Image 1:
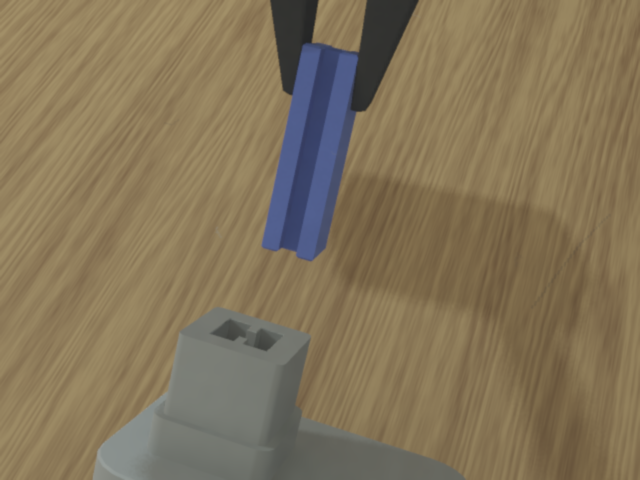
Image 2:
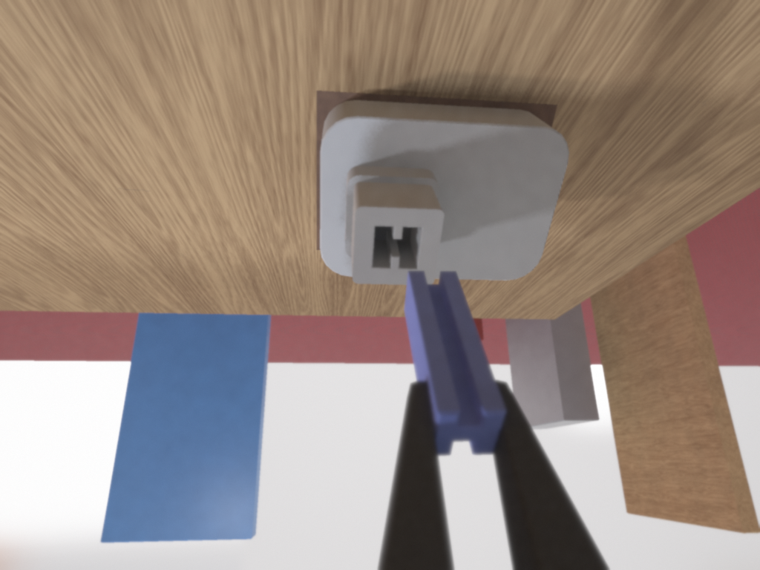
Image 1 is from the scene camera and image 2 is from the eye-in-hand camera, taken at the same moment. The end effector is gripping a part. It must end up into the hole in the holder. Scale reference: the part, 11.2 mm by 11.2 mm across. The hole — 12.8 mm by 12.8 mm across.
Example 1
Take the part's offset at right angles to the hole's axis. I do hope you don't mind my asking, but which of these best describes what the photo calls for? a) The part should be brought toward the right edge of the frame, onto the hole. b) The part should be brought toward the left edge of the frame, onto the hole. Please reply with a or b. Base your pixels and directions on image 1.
b

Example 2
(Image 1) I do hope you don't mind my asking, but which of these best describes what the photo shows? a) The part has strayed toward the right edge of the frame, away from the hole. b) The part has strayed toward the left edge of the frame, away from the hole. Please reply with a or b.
a

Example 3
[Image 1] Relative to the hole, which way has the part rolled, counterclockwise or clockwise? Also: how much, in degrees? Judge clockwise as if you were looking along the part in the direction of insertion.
0.9° counterclockwise

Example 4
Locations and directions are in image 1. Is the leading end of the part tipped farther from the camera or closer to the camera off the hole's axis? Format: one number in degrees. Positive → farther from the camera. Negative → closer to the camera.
2.1

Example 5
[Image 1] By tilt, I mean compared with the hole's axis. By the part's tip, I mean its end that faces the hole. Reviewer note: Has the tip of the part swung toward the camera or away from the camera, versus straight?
The tip has swung 2.1° away from the camera.

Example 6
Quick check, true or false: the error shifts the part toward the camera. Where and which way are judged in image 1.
True

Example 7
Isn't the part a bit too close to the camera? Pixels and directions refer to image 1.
Yes

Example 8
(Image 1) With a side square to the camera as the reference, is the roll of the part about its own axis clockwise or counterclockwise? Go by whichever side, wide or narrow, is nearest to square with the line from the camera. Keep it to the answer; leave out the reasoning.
Clockwise
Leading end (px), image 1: (293, 249)
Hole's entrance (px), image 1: (248, 334)
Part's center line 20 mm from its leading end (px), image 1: (313, 157)
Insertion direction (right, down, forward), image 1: [-0.22, 0.95, 0.23]
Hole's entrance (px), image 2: (396, 248)
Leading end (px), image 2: (429, 289)
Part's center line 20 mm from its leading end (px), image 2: (443, 345)
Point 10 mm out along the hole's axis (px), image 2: (400, 266)
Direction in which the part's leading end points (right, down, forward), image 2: [-0.06, -0.56, 0.82]
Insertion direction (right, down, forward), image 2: [-0.07, -0.53, 0.84]
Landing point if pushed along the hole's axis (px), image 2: (417, 248)
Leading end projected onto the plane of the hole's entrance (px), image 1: (272, 341)

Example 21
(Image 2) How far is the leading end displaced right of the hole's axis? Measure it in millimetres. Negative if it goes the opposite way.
6
